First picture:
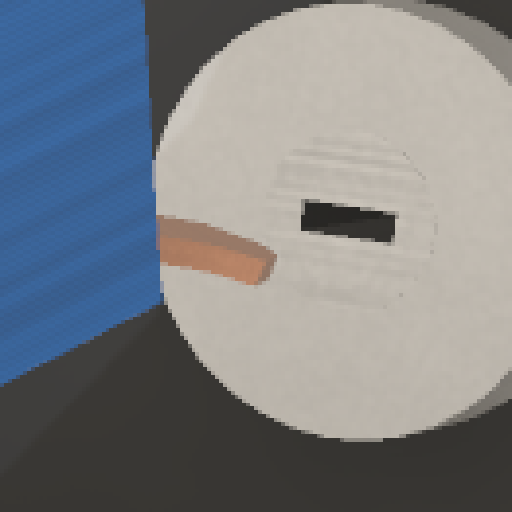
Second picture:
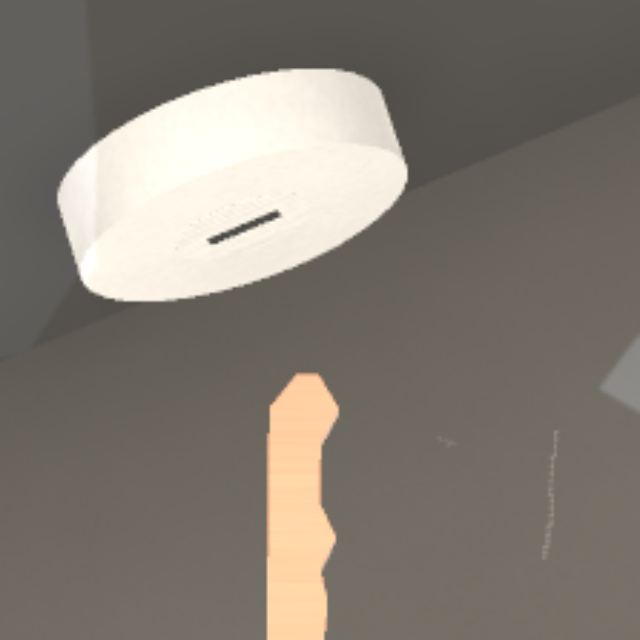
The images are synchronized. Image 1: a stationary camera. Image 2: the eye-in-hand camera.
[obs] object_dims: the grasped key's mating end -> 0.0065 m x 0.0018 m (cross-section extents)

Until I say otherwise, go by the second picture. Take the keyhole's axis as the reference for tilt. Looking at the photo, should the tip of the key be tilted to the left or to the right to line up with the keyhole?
To the left.
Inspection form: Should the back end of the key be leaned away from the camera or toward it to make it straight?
The back end should be leaned 5° away from the camera.
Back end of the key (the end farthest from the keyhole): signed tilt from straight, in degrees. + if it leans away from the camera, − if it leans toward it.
-5°
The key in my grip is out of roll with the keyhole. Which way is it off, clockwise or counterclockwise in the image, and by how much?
Clockwise, by 17°.
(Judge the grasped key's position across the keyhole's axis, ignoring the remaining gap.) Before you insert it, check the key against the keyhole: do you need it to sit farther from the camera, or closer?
Closer
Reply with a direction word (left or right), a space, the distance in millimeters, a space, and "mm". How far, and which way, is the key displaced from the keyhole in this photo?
right 1.1 mm
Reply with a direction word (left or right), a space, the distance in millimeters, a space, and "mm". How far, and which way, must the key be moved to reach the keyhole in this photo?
left 1.1 mm
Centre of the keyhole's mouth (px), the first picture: (348, 221)
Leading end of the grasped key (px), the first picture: (262, 261)
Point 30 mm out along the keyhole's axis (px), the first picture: (140, 254)
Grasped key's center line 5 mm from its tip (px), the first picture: (211, 252)
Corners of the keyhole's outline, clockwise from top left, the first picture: (303, 199), (396, 213), (393, 244), (300, 230)
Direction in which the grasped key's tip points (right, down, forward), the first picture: [0.80, 0.13, 0.58]
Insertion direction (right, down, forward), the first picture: [0.63, -0.05, 0.77]
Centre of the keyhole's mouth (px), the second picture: (244, 227)
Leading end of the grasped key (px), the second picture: (307, 378)
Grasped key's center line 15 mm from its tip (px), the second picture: (306, 546)
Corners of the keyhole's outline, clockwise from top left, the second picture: (205, 239), (276, 209), (283, 215), (212, 245)
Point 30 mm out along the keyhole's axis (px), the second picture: (349, 549)
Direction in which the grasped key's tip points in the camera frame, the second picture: [0.02, -0.97, 0.23]
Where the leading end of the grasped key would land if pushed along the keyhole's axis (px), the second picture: (258, 228)
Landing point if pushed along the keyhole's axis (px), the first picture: (357, 245)
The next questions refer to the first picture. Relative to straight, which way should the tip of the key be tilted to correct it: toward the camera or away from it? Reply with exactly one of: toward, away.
away
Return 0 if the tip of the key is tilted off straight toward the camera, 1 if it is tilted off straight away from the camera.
0
